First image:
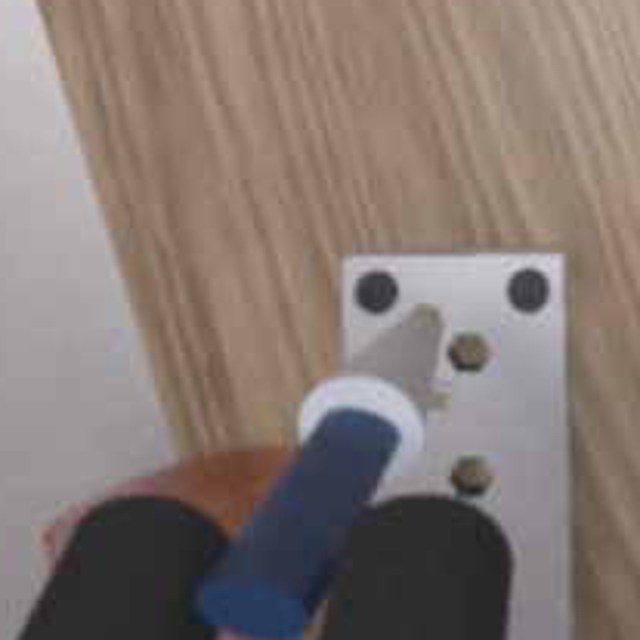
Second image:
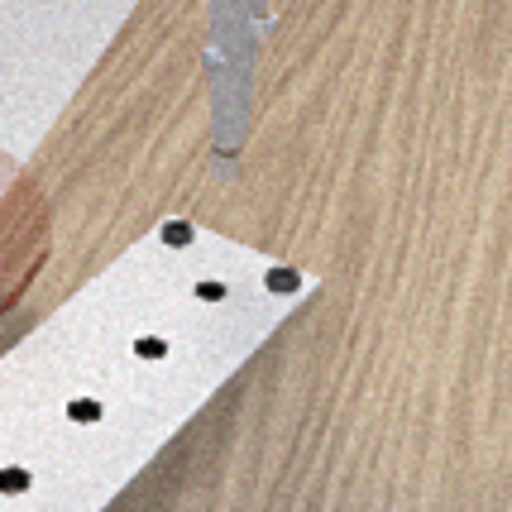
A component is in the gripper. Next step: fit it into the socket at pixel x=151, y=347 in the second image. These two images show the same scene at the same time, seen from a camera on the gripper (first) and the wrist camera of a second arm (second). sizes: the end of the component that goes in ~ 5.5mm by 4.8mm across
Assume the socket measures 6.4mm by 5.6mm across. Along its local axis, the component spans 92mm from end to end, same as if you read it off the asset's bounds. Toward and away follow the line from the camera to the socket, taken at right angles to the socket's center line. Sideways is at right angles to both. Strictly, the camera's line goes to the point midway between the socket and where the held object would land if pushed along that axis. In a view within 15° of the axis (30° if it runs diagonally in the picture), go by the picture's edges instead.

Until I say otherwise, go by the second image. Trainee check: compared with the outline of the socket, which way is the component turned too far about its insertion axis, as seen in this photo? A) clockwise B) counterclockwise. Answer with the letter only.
A
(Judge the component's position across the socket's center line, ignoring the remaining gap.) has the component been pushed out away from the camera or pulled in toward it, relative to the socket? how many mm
pushed out away from the camera, 25.1 mm
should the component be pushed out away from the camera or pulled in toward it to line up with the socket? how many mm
pulled in toward the camera, 25.1 mm
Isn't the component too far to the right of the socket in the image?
Yes
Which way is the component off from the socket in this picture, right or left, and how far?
Right, 11.3 mm
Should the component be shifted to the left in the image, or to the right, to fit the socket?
It should be shifted to the left.
